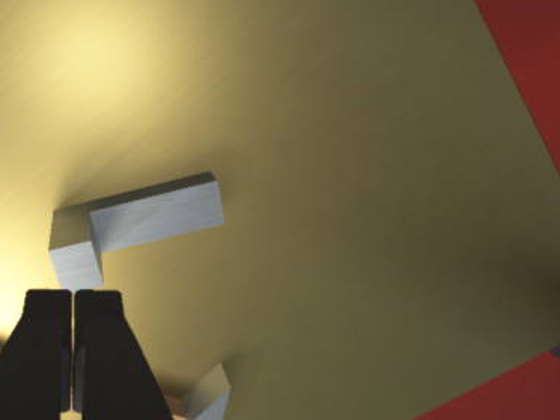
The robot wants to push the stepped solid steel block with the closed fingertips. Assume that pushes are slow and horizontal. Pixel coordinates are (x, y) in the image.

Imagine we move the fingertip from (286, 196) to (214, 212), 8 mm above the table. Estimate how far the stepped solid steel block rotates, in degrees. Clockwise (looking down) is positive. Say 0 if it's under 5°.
0
